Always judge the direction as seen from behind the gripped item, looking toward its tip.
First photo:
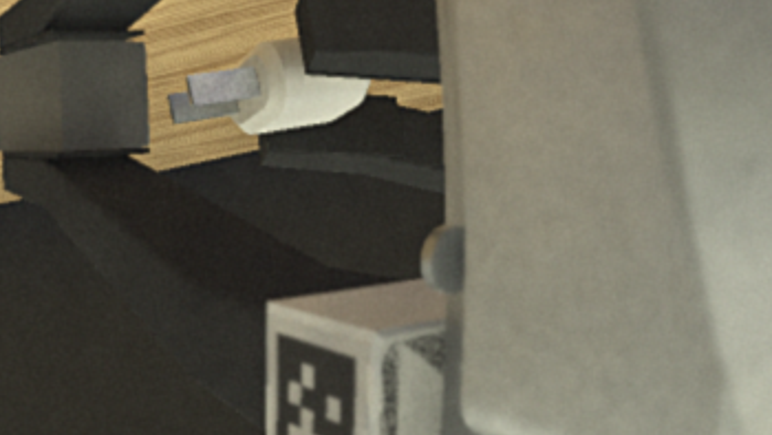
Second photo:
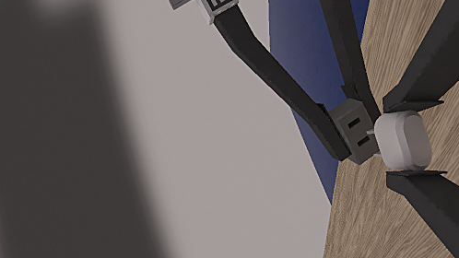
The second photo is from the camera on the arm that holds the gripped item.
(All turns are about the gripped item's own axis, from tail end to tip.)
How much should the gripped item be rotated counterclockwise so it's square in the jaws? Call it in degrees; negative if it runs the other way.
-18
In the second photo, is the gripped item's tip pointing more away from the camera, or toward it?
away
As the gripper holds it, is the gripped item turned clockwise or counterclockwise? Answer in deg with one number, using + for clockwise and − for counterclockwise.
-18
